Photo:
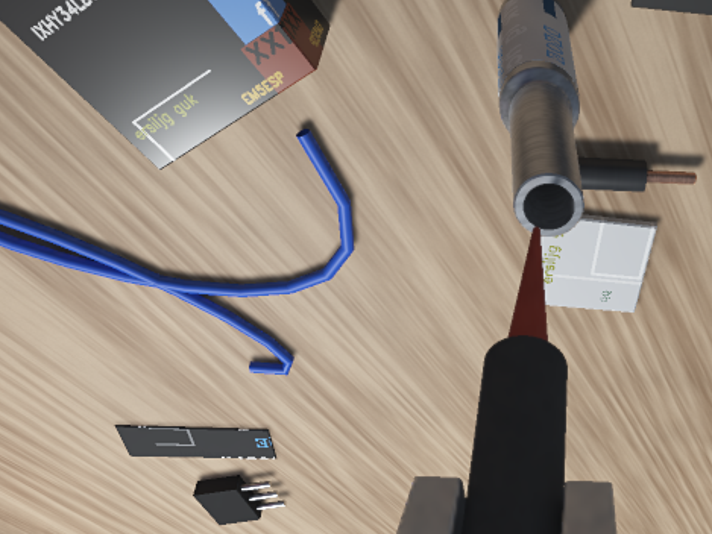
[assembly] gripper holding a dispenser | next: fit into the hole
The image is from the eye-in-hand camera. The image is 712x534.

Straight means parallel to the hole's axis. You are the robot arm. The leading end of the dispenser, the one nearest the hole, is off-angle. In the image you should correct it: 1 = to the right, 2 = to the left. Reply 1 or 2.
2
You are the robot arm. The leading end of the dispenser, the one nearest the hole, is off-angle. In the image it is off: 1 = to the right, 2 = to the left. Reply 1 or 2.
1
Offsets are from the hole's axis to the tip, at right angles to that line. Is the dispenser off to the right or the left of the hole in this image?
The left
